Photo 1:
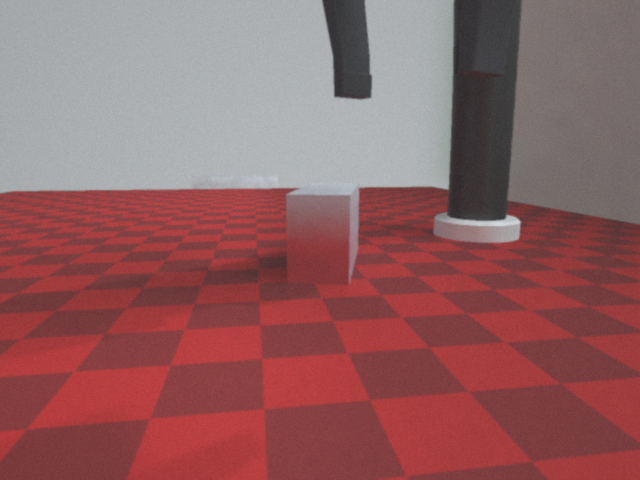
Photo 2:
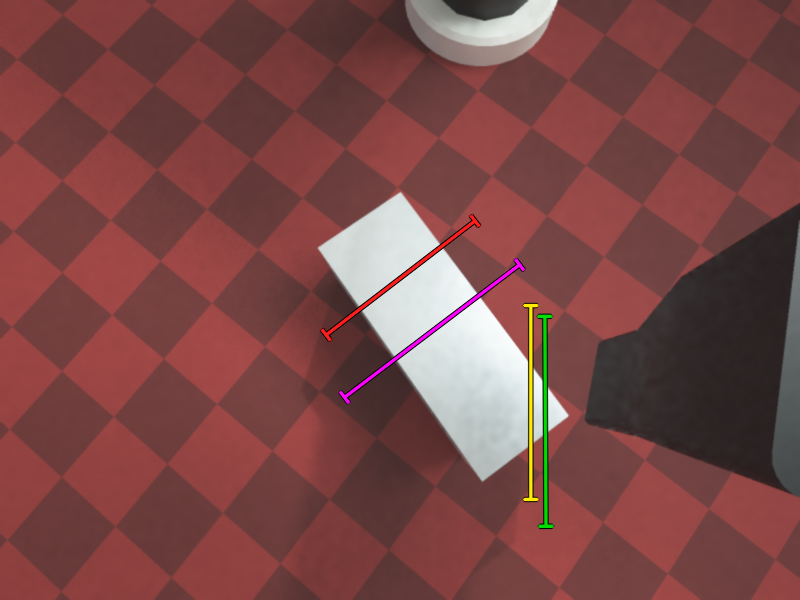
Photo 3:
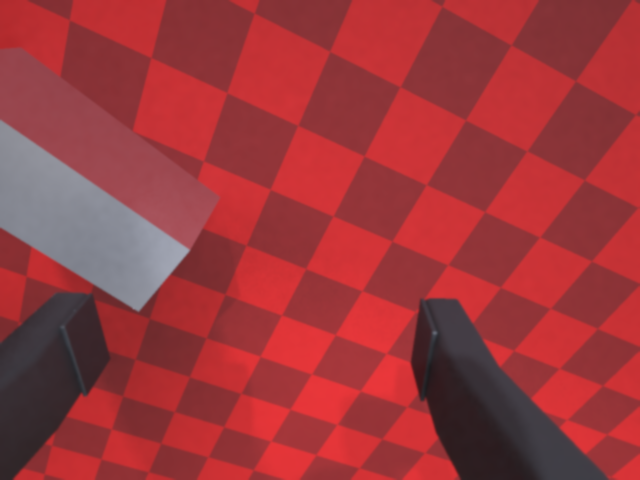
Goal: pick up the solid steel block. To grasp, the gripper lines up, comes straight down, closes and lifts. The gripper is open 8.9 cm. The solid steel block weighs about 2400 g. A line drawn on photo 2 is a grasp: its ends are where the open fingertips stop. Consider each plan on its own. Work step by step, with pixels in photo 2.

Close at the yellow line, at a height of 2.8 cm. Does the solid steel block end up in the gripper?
Open fingertips: [530, 499] and [530, 305]
Way in: clear.
The fingers overlap it by 3.4 cm from their tips.
They meet a corner or a slope.
That's too steep for friction to hold.
Answer: No.

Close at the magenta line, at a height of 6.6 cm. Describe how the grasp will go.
Open fingertips: [344, 397] and [519, 264]
Way in: clear.
Between the pads: nothing. They close 0.4 cm short of it.
Answer: The fingers miss it, and close on air.
